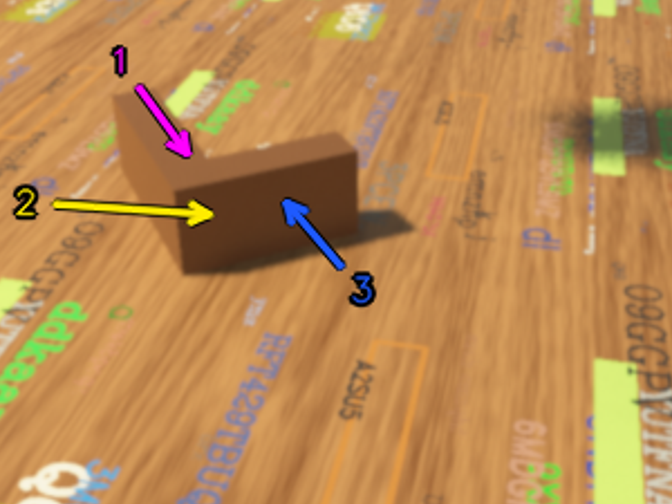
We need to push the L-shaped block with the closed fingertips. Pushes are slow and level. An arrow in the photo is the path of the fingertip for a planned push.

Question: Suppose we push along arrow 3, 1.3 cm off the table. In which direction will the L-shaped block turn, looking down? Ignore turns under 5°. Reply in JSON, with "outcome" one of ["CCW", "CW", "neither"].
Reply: {"outcome": "CCW"}
